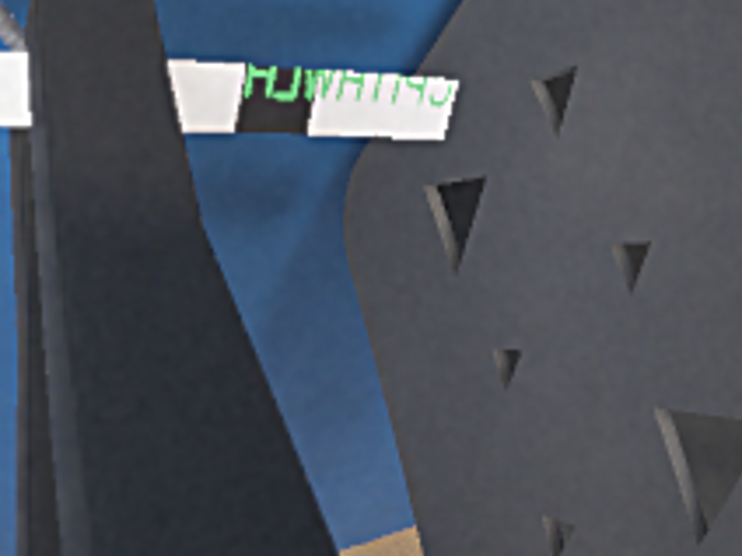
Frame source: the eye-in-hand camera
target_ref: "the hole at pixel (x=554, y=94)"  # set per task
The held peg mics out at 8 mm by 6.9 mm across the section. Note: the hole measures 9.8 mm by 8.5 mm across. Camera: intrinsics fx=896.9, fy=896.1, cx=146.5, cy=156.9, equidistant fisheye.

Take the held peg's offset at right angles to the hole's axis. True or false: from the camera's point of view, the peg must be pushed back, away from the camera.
False
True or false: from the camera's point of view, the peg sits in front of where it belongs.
False
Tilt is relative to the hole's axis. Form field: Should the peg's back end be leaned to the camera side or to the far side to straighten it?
The back end should be leaned 3° to the far side.
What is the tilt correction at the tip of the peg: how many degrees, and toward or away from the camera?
3° toward the camera
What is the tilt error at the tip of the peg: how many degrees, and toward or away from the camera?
3° away from the camera
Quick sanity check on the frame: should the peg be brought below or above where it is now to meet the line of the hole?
Above
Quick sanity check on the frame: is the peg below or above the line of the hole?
Below
